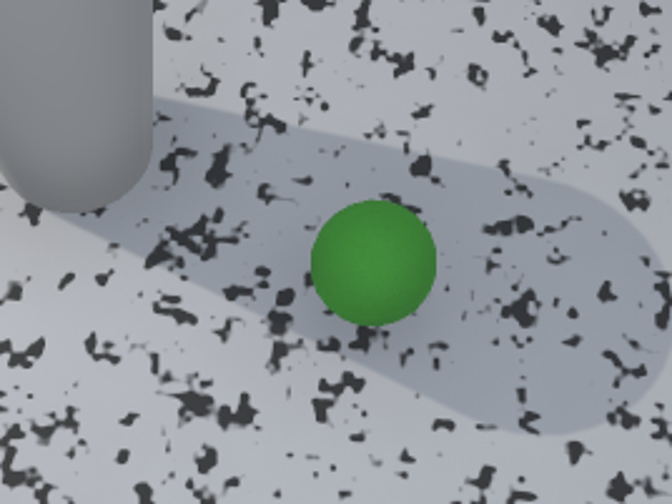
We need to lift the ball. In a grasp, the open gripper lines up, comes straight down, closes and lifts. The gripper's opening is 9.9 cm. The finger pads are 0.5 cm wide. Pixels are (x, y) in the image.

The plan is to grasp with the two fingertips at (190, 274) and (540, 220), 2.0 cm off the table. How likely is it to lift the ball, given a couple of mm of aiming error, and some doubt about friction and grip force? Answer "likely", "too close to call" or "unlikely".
likely
